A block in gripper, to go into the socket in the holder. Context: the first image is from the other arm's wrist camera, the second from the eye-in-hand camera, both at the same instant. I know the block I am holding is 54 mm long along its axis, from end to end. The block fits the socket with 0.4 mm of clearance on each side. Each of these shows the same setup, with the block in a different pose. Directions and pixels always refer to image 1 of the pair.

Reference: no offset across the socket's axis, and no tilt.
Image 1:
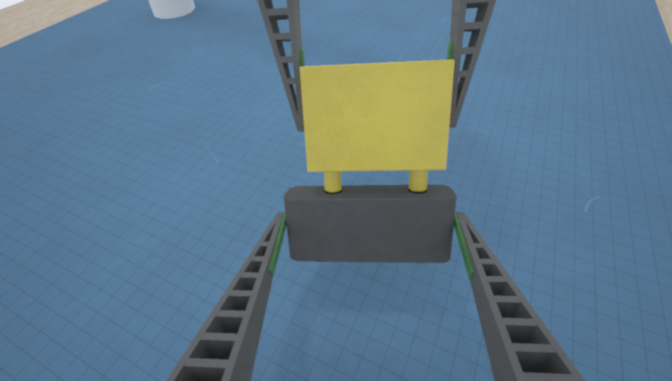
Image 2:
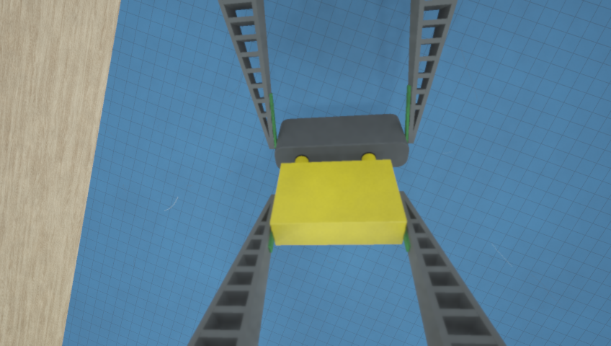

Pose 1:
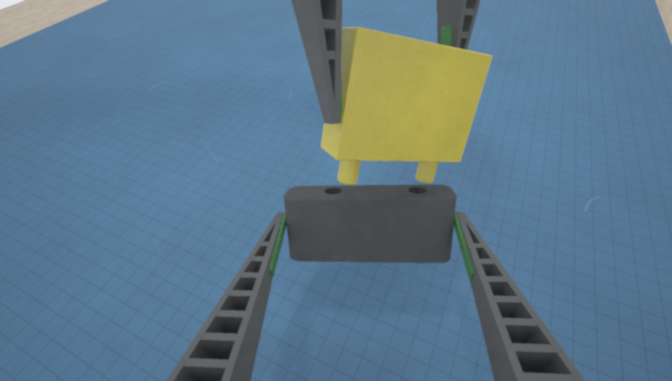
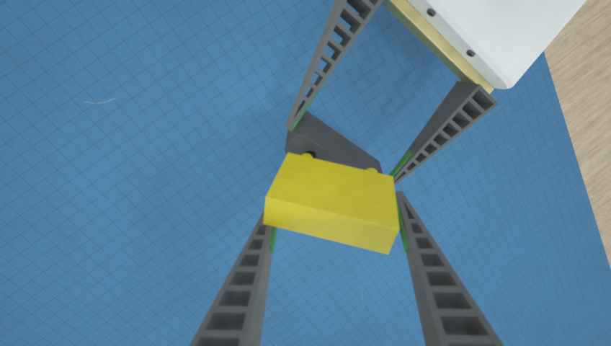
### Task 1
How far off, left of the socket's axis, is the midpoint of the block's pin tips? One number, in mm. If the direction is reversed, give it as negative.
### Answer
-5.5

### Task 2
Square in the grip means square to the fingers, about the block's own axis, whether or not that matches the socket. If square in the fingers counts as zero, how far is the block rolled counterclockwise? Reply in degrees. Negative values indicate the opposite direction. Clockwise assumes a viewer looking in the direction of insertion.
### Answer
-13

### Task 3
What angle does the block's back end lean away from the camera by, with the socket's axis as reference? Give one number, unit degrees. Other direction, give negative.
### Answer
0

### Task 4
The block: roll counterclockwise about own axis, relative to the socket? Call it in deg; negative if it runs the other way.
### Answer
29

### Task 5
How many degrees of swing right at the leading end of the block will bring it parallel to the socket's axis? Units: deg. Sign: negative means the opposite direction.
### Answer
11

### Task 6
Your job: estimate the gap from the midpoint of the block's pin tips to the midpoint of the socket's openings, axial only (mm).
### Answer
7.8 mm

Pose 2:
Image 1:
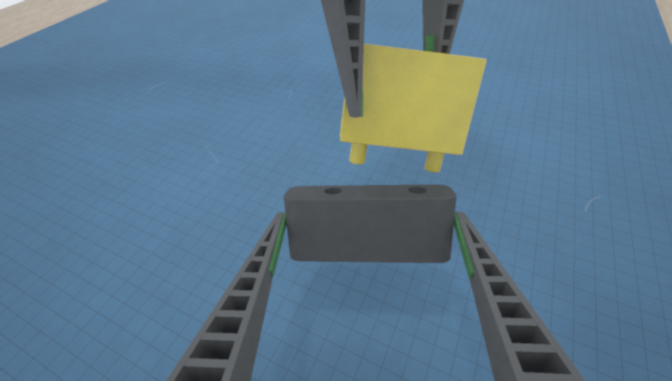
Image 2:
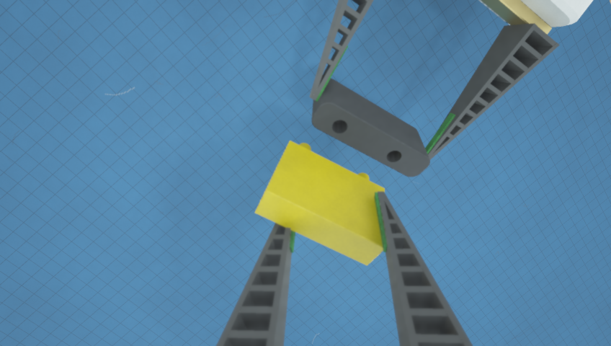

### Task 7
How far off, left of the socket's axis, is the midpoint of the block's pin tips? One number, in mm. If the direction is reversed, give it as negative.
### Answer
-9.2

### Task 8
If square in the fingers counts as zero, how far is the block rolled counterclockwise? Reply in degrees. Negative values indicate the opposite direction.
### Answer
-30

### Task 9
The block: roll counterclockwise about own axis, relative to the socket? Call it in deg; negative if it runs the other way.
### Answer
6

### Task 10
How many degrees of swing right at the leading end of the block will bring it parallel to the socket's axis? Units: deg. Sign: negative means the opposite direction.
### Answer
9

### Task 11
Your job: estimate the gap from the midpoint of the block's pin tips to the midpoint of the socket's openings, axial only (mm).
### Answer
5.4 mm

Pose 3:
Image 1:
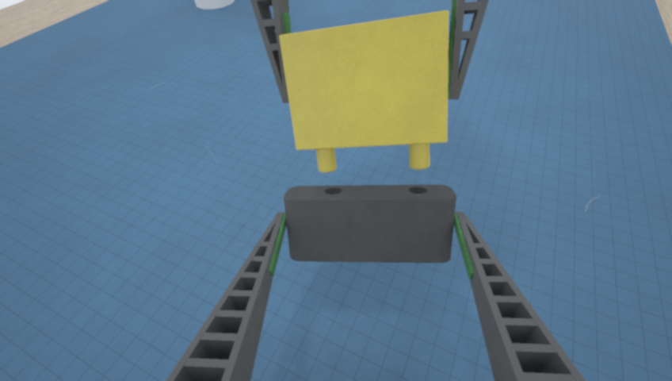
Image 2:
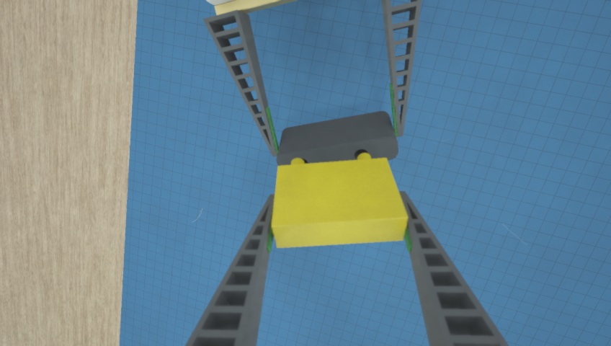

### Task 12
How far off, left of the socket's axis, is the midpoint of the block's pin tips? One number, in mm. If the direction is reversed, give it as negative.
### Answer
1.2

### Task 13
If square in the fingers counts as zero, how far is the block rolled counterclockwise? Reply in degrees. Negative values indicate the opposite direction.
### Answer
0

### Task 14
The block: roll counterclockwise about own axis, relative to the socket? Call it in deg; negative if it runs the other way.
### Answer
-8

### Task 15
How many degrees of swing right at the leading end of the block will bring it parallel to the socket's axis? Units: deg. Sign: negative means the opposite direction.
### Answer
-4

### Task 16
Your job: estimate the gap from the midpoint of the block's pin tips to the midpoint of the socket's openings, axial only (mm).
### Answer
13.3 mm
